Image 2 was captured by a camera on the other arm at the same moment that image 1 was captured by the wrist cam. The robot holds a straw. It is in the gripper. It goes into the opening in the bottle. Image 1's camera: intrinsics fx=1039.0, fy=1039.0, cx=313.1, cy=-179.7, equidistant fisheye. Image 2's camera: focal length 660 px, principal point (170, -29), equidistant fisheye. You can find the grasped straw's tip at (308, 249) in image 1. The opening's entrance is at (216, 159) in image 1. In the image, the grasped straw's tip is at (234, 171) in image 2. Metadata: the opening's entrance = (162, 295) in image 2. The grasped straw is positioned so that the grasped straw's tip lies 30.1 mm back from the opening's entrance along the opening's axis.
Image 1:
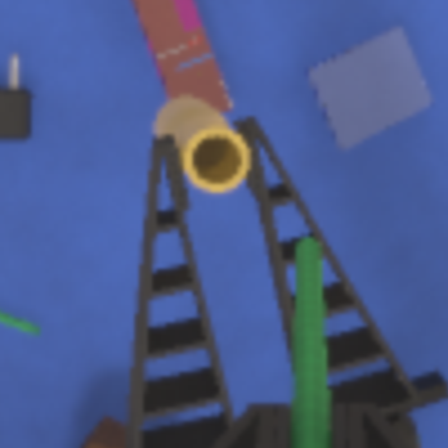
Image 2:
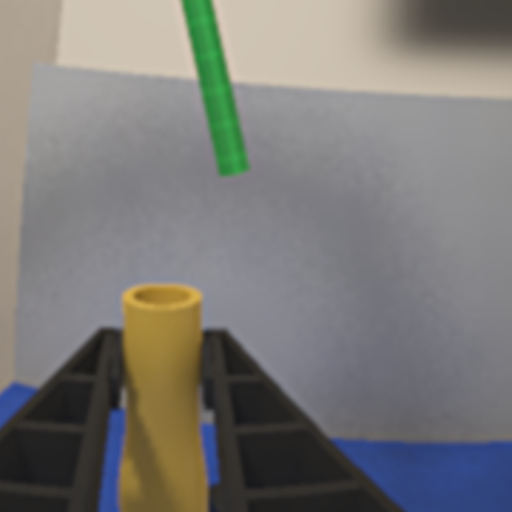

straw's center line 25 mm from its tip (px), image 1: (309, 285)
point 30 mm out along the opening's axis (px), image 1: (232, 176)
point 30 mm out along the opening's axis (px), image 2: (162, 158)
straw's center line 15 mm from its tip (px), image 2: (216, 89)
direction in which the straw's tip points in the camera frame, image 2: [0.22, 0.97, -0.10]
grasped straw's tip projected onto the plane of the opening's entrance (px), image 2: (232, 330)
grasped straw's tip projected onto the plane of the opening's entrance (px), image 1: (284, 225)
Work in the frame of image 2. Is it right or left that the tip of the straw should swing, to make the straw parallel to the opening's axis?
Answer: left
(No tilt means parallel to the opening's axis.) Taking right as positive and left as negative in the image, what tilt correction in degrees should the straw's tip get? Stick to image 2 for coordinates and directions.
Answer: -12°
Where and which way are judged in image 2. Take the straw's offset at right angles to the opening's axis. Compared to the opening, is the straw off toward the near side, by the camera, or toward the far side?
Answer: Toward the near side, 20.0 mm.
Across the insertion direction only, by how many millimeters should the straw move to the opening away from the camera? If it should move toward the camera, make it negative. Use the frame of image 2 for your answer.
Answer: +20.0 mm
